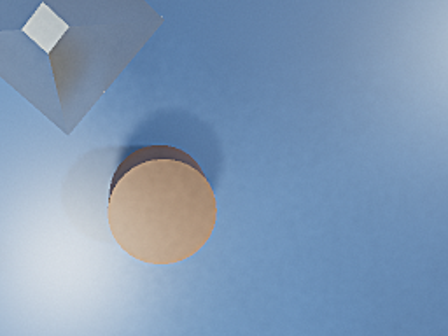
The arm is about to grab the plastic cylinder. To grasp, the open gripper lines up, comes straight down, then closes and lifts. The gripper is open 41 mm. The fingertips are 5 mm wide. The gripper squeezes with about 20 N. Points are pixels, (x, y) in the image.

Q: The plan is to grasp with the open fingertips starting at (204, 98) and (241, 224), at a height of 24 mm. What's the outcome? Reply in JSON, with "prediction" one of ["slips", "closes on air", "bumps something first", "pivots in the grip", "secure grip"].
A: {"prediction": "closes on air"}
